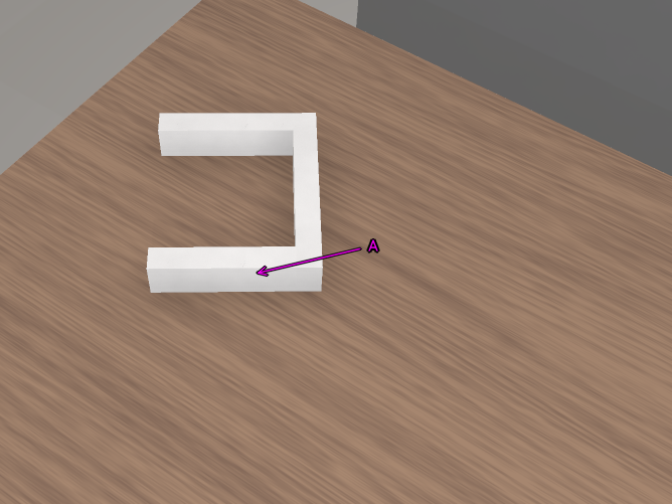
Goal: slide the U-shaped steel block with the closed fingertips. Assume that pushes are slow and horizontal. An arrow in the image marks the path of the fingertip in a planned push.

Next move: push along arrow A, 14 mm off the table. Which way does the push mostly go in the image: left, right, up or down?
left

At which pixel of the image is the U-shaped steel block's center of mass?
(258, 198)

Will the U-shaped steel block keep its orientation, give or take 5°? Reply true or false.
false
